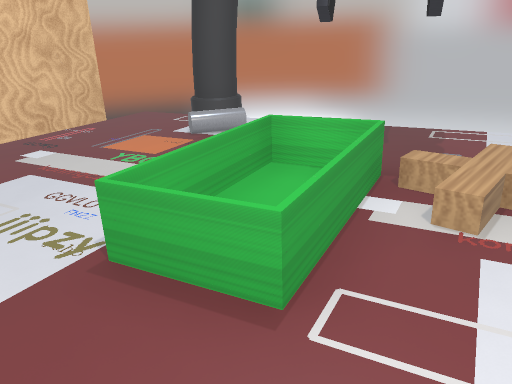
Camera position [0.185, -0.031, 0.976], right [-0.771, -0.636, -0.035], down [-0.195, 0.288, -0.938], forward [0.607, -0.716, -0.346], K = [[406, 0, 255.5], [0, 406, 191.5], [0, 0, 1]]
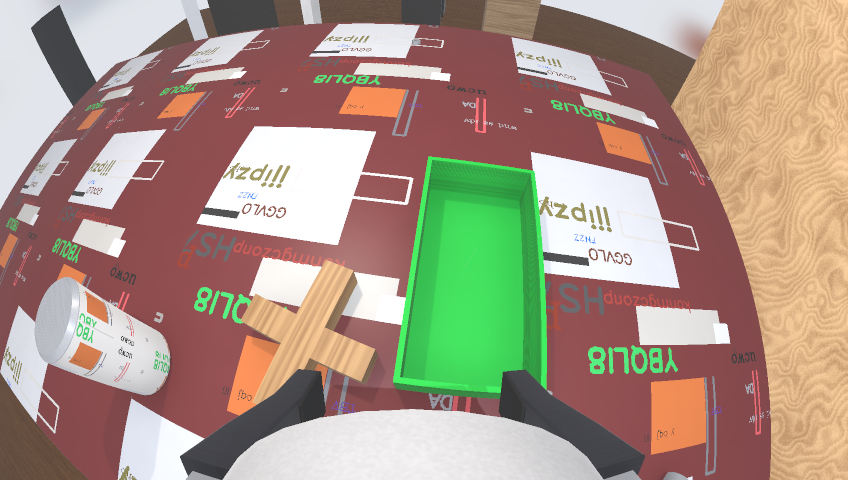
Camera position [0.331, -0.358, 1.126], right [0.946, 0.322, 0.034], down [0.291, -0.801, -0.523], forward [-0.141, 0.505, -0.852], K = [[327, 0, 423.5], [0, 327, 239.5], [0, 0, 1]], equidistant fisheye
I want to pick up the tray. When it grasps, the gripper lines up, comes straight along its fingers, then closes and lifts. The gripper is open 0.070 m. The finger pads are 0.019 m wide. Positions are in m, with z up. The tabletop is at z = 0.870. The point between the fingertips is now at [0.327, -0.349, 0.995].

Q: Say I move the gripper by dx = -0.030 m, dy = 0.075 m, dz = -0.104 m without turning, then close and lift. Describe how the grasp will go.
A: It's held firmly, and lifts cleanly.

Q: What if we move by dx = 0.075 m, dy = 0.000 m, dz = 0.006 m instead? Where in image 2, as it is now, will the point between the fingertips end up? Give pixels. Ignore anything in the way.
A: [591, 438]

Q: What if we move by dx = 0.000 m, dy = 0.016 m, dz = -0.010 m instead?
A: [424, 363]
